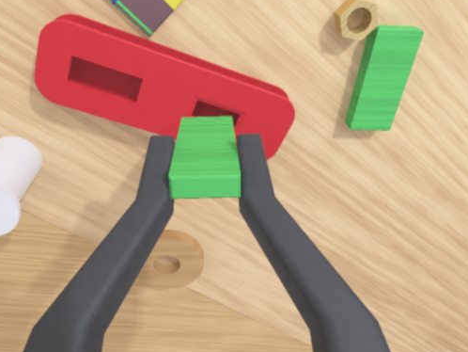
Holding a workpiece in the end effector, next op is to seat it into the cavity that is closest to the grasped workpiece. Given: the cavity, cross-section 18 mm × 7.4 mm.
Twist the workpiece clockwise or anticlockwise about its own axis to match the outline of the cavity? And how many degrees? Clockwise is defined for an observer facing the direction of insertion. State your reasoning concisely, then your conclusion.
Across its tip, its midline runs from [184, 125] to [229, 124]
Matched to the cavity, that would run from [185, 117] to [228, 132]
So it's rolled about 22° anticlockwise
Final answer: clockwise, 22 degrees
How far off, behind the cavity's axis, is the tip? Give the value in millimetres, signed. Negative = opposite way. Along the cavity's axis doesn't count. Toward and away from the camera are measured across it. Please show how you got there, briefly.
Tip at [207, 125], cavity at [216, 116]
Gap along the axis ≈ 12.9 mm
Pushed straight in, it lands at [206, 109]
Its miss has a component of 8.1 px toward the viewer
Scale that way ≈ 2.34 px/mm
Offset = 8.1 / 2.34 = 3.5 mm
Final answer: -3.5
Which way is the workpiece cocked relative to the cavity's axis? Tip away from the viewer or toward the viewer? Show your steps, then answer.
Tip at [207, 125]
30 mm back along its center line: [205, 165]
If it were straight, that would be at [210, 175]
The difference has a component of 10.7 px toward the viewer
At about 2.95 px/mm, that's 10.7 / 2.95 = 3.6 mm
Its back end leans asin(3.6 / 30) = 7° that way, so its tip points away from the viewer
Final answer: away
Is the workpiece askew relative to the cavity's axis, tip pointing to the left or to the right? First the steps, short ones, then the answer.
Tip at [207, 125]
30 mm back along its center line: [205, 165]
If it were straight, that would be at [210, 175]
The difference has a component of 3.4 px to the left
At about 3.61 px/mm, that's 3.4 / 3.61 = 0.9 mm
Its back end leans asin(0.9 / 30) = 2° that way, so its tip points to the right
Final answer: right
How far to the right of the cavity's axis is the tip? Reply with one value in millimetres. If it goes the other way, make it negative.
-3.5
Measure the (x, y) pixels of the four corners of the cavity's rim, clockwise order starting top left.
[197, 100], [240, 115], [233, 130], [190, 117]
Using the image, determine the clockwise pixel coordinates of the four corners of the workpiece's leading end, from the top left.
[183, 118], [229, 117], [229, 131], [184, 132]
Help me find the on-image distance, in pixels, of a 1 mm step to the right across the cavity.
2.6
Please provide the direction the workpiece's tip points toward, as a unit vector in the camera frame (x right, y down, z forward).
[-0.01, -0.42, 0.91]
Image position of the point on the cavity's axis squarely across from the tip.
[217, 132]
